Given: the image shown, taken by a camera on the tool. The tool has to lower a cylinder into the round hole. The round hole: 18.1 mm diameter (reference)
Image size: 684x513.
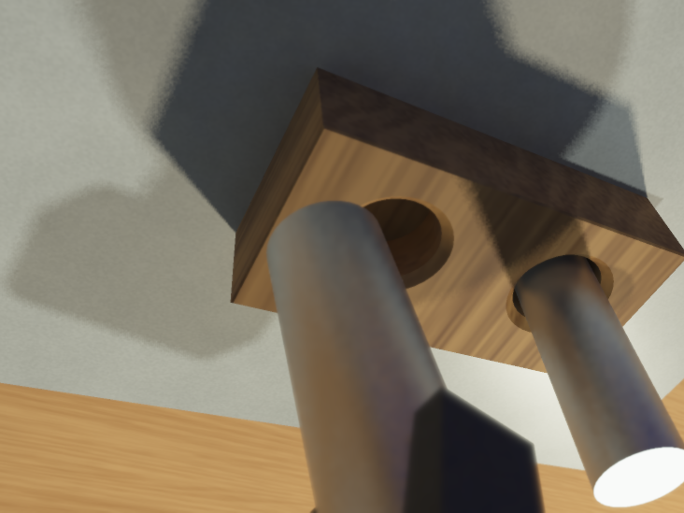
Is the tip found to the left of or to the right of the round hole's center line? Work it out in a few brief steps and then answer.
Tip at [325, 247], round hole at [391, 246]
Gap along the axis ≈ 16.3 mm
Pushed straight in, it lands at [319, 176]
Its miss has a component of 60.7 px to the left
Scale that way ≈ 6.23 px/mm
Offset = 60.7 / 6.23 = 9.7 mm
Answer: left
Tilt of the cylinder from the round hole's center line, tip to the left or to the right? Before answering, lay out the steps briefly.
Tip at [325, 247]
30 mm back along its center line: [384, 440]
If it were straight, that would be at [342, 449]
The difference has a component of 42.6 px to the right
At about 10.18 px/mm, that's 42.6 / 10.18 = 4.2 mm
Its tail end leans asin(4.2 / 30) = 8° that way, so its tip points to the left
Answer: left
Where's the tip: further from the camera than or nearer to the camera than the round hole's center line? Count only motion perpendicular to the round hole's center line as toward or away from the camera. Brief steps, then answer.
Tip at [325, 247], round hole at [391, 246]
Gap along the axis ≈ 16.3 mm
Pushed straight in, it lands at [319, 176]
Its miss has a component of 80.6 px nearer to the camera
Scale that way ≈ 4.78 px/mm
Offset = 80.6 / 4.78 = 16.9 mm
Answer: nearer
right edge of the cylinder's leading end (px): [381, 232]
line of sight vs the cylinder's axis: 42 degrees
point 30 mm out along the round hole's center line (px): [421, 395]
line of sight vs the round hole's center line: 43 degrees
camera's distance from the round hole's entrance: 11.5 cm
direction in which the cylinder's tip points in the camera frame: [-0.32, -0.57, 0.76]
